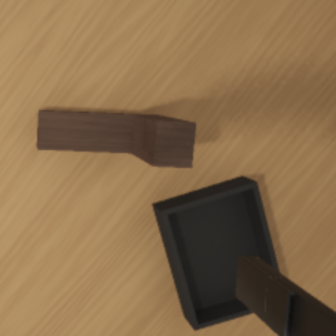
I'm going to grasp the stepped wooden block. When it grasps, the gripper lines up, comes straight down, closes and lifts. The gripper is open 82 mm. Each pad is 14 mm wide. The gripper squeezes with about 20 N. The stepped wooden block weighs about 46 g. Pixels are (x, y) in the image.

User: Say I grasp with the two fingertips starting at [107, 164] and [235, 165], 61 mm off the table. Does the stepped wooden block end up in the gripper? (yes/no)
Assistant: yes
